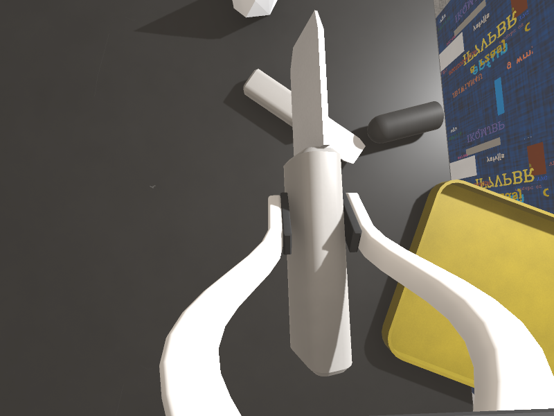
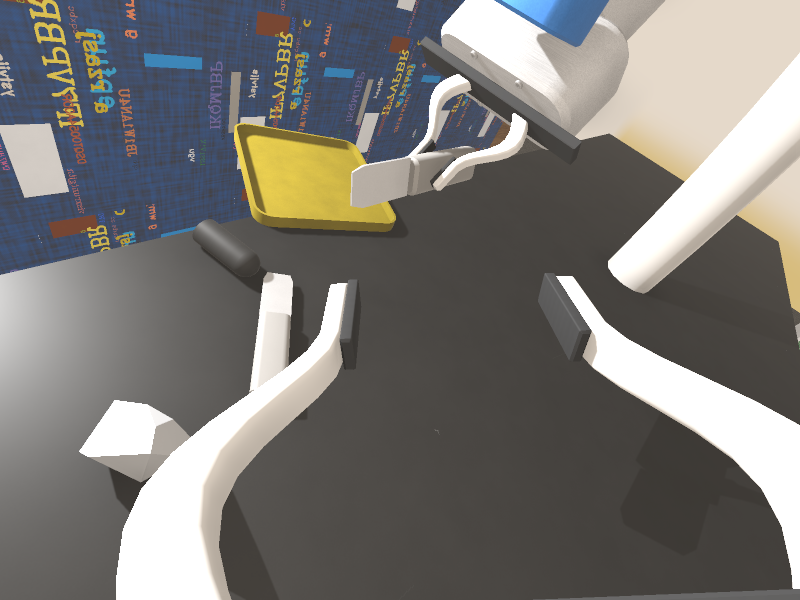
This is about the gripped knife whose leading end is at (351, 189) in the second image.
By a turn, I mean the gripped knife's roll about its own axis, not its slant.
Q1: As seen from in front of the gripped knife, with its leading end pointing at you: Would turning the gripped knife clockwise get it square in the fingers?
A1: yes
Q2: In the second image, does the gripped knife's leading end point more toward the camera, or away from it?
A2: toward
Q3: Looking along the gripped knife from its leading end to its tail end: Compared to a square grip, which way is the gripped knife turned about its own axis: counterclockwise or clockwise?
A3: counterclockwise
